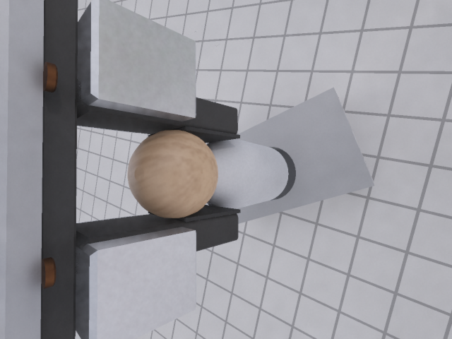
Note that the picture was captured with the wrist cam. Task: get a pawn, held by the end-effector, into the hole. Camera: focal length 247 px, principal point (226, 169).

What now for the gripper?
It's lined up and straight, so guide it straight in.
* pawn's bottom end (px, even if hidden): (261, 173)
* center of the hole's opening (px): (269, 173)
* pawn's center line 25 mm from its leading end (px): (237, 173)
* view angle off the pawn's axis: 23 deg
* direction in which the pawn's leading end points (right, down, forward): [0.51, 0.01, 0.86]
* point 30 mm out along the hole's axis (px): (242, 173)
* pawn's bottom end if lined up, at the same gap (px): (261, 173)
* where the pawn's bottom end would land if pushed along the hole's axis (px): (269, 173)
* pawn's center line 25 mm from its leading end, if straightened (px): (236, 173)
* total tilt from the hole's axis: 0 deg
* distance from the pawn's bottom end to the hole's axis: 0.2 mm
